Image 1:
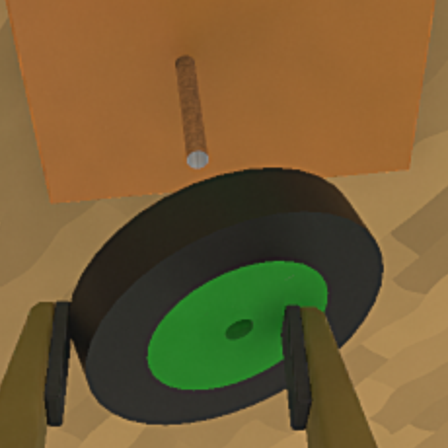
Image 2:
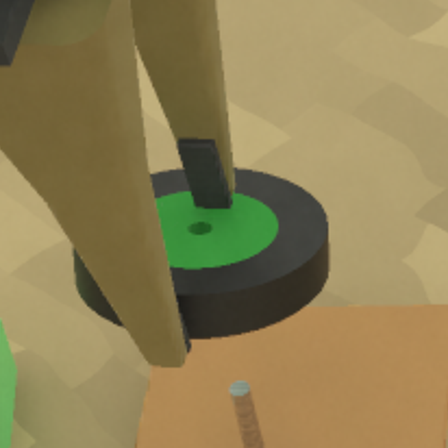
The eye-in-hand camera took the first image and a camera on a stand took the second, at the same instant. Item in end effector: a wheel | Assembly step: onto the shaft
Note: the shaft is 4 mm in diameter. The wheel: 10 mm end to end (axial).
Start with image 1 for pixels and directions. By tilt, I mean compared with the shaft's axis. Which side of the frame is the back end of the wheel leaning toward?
Right

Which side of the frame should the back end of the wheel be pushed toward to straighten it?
Left

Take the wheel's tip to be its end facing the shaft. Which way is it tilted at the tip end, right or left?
left

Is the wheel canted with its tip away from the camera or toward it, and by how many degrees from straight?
Tip toward the camera, 6.0°

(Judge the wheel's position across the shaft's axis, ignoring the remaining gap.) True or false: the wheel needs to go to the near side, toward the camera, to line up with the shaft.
False

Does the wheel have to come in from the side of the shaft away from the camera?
No

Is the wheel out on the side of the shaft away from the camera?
No
